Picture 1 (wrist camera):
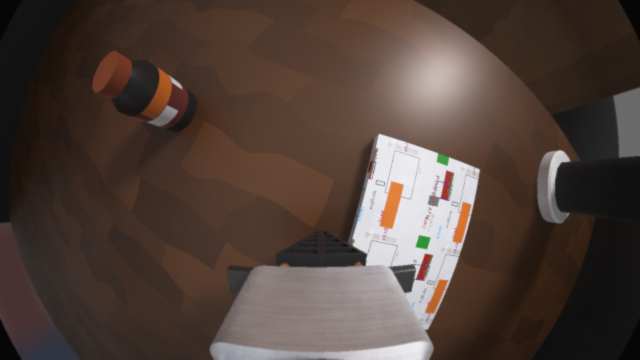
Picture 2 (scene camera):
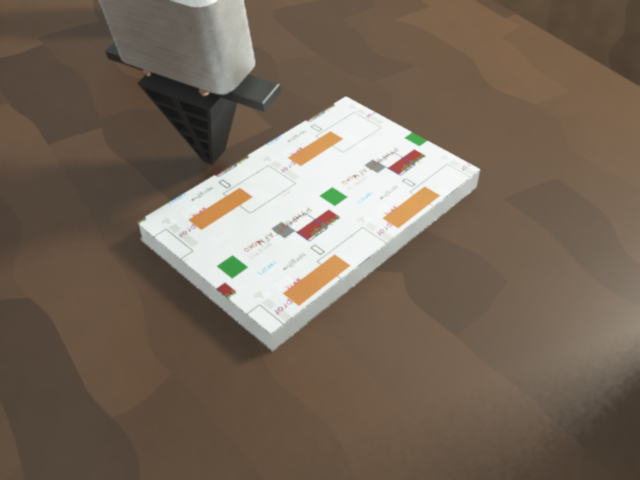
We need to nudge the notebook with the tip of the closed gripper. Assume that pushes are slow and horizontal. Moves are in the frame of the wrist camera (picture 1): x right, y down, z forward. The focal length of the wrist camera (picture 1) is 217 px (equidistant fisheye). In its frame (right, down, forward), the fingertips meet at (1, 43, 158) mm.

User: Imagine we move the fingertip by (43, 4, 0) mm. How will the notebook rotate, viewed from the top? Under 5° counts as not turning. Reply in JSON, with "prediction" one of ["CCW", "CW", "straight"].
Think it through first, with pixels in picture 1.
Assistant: The push goes from (321, 238) to (376, 242).
In picture 1, it goes mostly right.
The center of mass is at (409, 245).
The push's line passes through the center of mass.
Pushing right, through the center of mass, slides it with almost no turn.
Answer: {"prediction": "straight"}

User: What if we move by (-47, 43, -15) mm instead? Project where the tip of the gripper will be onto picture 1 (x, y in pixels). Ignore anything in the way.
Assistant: (259, 294)

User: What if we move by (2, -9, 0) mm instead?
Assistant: (323, 226)

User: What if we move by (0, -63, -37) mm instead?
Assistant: (321, 145)

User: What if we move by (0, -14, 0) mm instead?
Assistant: (321, 220)
